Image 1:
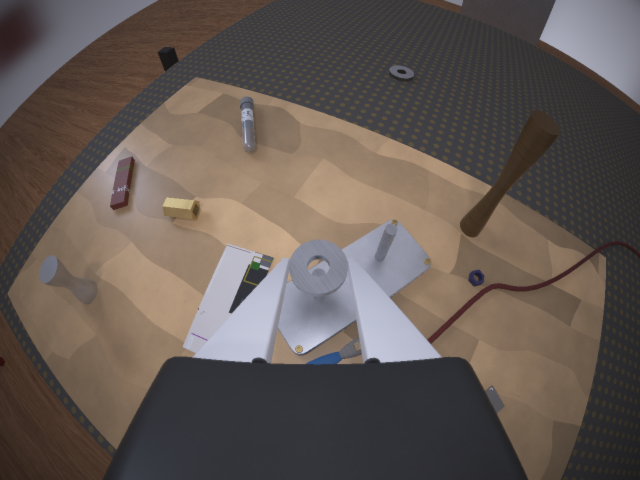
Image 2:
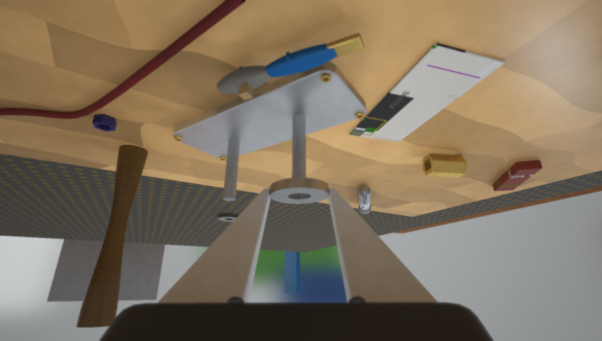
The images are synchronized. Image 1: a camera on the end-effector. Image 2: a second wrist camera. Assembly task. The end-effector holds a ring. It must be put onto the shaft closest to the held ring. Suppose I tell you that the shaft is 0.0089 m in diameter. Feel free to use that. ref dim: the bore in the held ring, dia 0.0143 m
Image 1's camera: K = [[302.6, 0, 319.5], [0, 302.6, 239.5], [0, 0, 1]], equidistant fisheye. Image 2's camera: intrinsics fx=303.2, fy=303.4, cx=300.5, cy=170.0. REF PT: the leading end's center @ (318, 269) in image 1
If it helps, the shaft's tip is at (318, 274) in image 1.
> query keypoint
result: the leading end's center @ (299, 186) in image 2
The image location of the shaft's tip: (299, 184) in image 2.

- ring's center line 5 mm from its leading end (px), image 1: (318, 266)
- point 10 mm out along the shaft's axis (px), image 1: (318, 269)
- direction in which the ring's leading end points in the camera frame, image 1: [0.02, 0.47, 0.88]
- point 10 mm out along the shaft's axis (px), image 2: (299, 200)
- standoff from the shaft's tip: 1 mm
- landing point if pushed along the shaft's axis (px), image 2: (299, 186)
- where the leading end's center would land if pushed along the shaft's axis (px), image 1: (318, 269)
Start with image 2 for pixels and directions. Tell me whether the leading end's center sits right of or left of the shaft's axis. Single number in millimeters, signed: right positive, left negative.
0
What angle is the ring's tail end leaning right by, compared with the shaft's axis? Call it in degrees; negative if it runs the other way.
1
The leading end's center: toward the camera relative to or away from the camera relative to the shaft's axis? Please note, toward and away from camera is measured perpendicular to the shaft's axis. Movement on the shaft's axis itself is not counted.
away
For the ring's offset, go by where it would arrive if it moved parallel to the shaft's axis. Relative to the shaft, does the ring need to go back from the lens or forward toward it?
Forward toward the lens, 3 mm.
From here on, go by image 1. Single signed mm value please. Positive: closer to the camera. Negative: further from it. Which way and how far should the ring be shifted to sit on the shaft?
3
